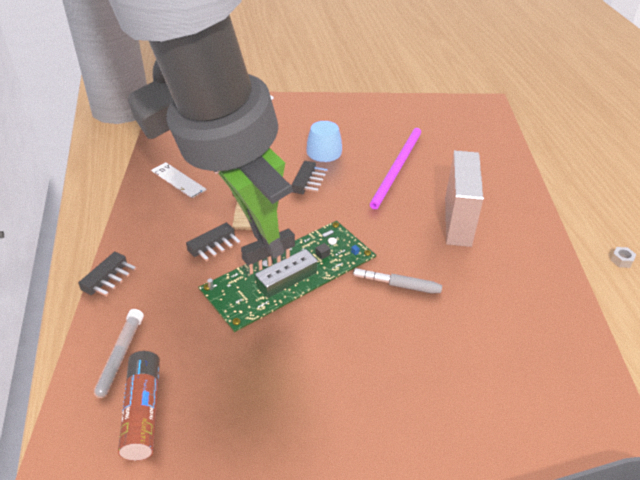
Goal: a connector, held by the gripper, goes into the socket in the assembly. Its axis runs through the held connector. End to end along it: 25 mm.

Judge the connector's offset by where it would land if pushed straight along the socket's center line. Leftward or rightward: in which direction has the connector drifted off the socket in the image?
Leftward
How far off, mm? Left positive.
13.5 mm
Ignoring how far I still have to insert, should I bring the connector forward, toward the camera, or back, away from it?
I should bring it back.
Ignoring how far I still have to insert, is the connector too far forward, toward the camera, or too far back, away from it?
It's too far forward.
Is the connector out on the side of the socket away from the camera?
No
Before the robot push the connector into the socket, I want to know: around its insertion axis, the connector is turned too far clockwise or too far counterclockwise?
Too far clockwise
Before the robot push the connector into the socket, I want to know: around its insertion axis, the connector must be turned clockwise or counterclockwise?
Counterclockwise
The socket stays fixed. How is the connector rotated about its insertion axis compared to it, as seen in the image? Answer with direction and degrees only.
clockwise 3 degrees
